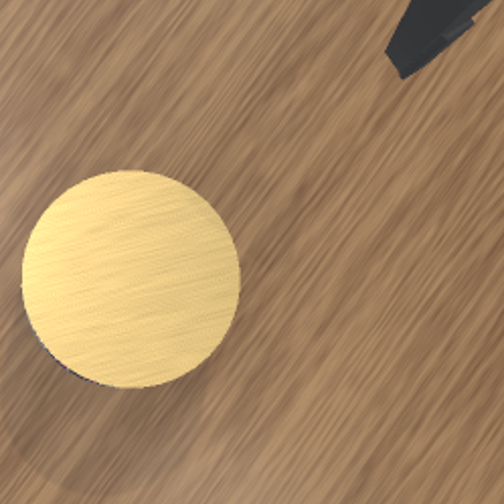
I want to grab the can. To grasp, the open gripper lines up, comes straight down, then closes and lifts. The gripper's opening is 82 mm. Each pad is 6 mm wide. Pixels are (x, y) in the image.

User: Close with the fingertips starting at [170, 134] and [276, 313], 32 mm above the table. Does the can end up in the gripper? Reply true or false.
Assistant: false
